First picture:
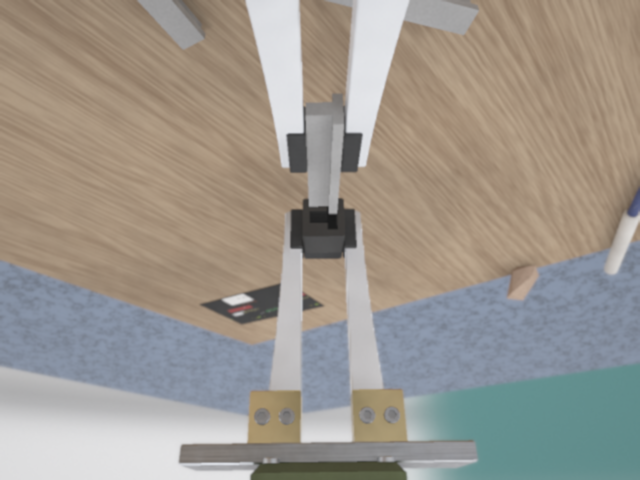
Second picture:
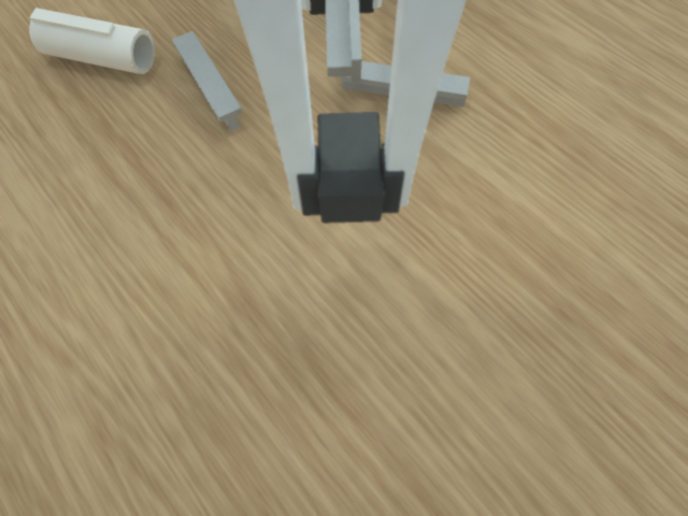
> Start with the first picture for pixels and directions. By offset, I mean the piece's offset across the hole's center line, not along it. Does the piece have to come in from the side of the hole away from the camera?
No
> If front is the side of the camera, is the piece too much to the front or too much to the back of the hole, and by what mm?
Too much to the front, 2.4 mm.
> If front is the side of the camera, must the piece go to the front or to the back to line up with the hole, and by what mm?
To the back, 2.4 mm.
